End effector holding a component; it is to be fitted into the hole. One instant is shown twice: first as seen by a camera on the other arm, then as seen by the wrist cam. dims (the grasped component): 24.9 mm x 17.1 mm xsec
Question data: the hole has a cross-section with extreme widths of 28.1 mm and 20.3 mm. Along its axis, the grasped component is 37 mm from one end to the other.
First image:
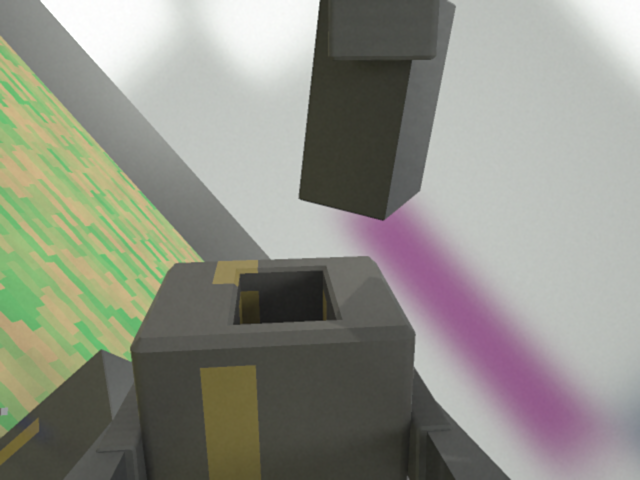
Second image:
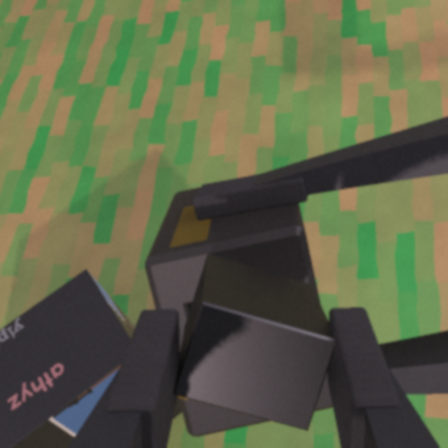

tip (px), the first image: (363, 196)
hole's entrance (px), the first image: (283, 291)
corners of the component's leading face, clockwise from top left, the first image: (297, 200), (347, 176), (419, 192), (384, 222)
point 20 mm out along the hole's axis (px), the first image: (280, 202)
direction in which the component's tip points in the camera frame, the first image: [-0.12, 0.93, 0.36]
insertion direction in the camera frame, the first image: [0.00, 0.95, 0.31]
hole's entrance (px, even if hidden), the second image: (247, 329)
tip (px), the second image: (248, 304)
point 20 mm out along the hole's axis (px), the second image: (246, 368)
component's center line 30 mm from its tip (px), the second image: (254, 352)
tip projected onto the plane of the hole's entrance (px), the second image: (249, 268)
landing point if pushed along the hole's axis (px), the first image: (361, 295)

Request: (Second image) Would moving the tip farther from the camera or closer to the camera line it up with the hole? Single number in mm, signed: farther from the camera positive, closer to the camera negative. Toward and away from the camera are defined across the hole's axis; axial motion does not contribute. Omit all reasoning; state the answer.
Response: 17.1

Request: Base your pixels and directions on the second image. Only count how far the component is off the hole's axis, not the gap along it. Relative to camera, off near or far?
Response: Near

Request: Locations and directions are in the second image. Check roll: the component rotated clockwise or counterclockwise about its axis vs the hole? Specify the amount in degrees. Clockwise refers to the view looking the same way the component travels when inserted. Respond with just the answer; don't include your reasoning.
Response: clockwise, 30°

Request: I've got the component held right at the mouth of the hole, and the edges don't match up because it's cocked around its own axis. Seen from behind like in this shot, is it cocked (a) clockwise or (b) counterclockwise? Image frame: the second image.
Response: a

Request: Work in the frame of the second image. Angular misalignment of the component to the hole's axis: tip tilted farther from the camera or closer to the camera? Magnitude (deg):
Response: farther, 7°

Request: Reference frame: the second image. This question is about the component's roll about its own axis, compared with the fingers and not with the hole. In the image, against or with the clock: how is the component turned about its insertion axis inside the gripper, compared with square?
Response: with the clock

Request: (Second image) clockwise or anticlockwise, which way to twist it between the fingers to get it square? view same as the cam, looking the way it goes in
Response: anticlockwise

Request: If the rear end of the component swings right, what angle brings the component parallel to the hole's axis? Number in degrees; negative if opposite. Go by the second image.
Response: -2

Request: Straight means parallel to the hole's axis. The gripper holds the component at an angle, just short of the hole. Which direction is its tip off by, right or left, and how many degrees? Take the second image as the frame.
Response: Left, 2 degrees
